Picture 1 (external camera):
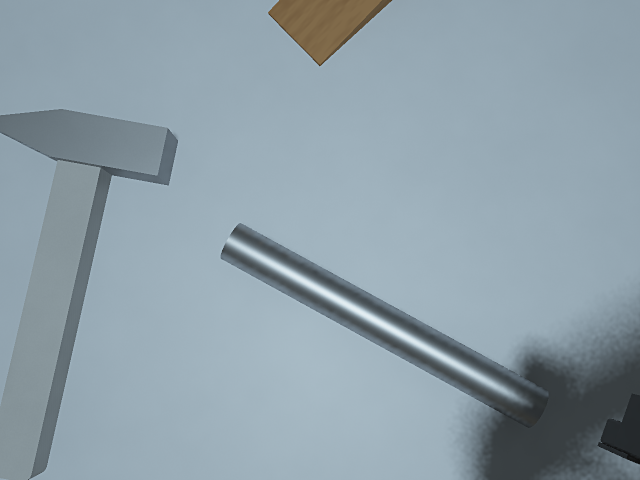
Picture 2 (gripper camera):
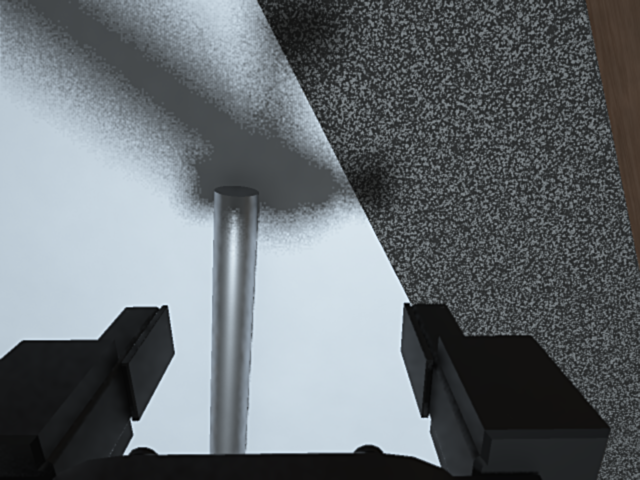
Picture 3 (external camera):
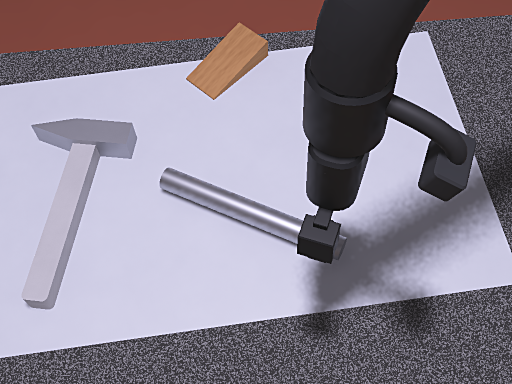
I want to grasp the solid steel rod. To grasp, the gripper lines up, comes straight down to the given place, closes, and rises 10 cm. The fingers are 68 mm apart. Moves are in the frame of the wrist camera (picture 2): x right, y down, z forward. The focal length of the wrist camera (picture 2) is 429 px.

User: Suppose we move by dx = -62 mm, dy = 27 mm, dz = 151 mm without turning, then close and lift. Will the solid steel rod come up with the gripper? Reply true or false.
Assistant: false

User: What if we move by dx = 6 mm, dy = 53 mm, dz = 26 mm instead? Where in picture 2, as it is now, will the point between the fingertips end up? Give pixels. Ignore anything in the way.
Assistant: (309, 462)

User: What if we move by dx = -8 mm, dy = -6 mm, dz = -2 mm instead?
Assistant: (260, 309)
